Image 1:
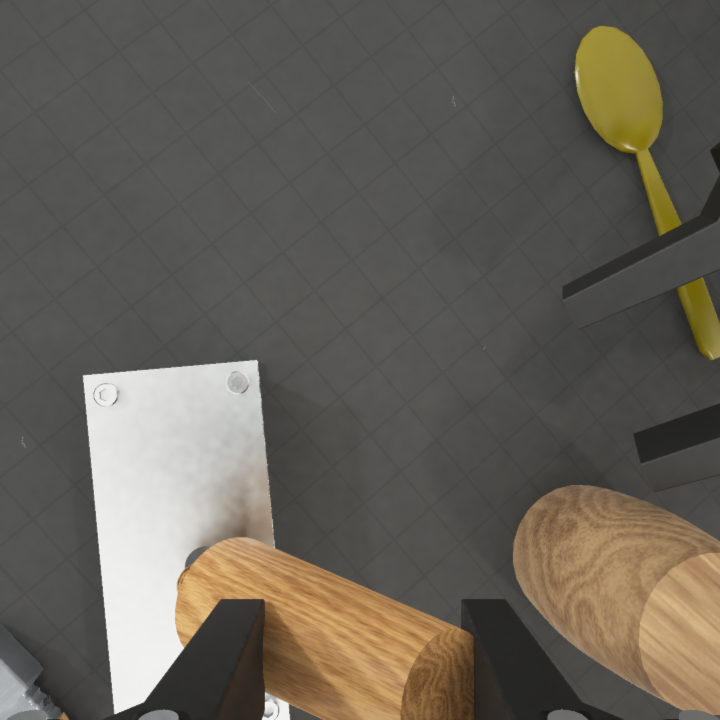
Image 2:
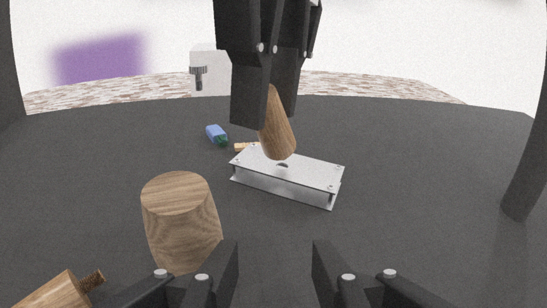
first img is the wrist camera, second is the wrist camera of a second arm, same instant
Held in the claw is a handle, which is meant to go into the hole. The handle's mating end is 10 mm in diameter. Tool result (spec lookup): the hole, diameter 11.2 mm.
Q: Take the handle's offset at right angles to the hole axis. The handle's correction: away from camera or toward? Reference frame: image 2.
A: Toward the camera.
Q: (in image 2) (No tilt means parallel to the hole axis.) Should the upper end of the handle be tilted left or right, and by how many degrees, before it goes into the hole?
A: Right, 12 degrees
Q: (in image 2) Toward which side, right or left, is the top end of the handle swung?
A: left
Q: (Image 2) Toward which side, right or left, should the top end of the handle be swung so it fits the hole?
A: right
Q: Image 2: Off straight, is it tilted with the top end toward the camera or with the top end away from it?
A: Top toward
